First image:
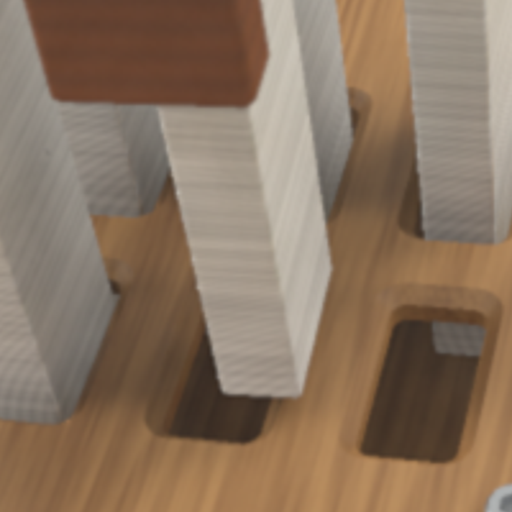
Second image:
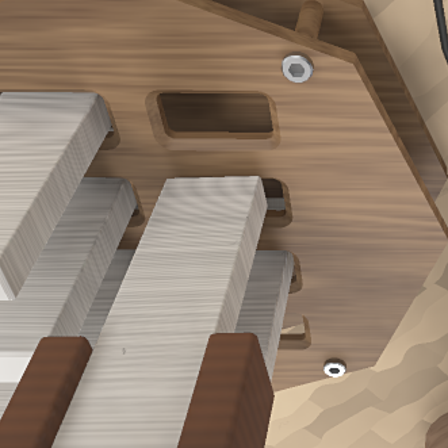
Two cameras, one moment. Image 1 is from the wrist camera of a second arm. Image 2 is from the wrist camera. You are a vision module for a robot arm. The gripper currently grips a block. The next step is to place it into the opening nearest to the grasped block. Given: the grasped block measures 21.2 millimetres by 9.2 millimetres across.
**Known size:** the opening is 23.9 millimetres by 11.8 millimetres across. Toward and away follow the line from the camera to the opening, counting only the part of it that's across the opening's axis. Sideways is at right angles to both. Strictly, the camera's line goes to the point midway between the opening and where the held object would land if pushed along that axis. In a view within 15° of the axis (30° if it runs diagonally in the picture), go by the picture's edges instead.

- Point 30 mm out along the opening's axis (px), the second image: (202, 298)
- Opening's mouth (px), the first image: (231, 352)
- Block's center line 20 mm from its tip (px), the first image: (255, 202)
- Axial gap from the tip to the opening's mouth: 2.7 mm
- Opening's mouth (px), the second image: (231, 203)
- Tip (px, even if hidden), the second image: (218, 191)
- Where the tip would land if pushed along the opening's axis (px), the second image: (220, 183)
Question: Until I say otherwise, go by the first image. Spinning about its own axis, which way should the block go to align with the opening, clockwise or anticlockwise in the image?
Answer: It should go clockwise.
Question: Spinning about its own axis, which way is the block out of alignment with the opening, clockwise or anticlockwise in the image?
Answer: It's out anticlockwise.
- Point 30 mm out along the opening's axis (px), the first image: (187, 156)
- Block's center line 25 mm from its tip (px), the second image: (191, 269)
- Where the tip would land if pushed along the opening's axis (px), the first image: (281, 347)
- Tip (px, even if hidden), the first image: (278, 332)
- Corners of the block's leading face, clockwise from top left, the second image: (170, 178), (258, 176), (264, 203), (179, 205)
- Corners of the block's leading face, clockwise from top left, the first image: (262, 270), (326, 273), (296, 397), (229, 393)
